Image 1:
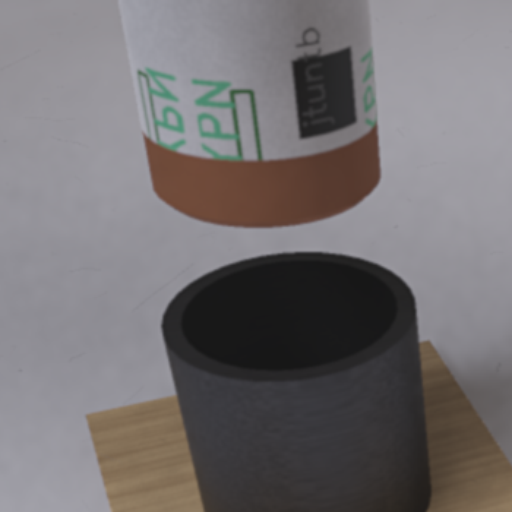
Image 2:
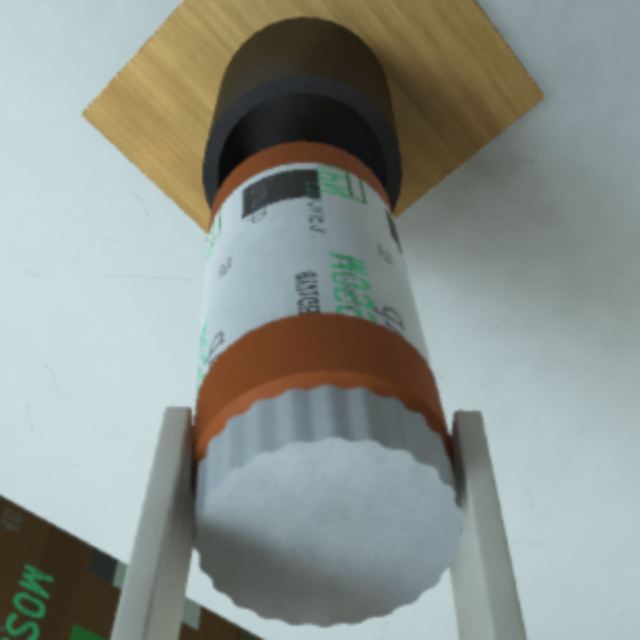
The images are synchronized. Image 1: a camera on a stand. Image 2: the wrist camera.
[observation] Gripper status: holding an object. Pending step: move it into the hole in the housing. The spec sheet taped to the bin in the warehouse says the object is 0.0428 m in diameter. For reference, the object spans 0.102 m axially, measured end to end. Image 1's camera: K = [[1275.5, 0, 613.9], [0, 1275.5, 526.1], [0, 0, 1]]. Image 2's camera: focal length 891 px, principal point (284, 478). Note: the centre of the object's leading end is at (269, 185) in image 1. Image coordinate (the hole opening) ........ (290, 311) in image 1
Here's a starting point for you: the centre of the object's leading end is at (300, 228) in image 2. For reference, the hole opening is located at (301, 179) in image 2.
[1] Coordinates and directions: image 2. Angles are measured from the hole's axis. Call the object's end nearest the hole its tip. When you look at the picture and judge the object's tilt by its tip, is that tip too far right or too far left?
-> The tip is too far left.
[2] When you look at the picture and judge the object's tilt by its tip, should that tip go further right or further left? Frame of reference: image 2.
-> The tip should go further right.
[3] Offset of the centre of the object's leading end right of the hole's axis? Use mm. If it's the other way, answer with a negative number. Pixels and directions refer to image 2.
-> 0.0
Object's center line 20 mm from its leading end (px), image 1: (256, 81)
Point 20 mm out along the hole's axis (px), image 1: (276, 223)
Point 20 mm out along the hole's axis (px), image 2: (300, 214)
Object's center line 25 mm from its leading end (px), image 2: (305, 282)
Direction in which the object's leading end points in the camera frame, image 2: [-0.03, -0.67, 0.74]
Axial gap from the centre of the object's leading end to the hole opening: 27.9 mm
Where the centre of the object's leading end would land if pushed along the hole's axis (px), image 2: (301, 178)
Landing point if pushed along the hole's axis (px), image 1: (289, 311)
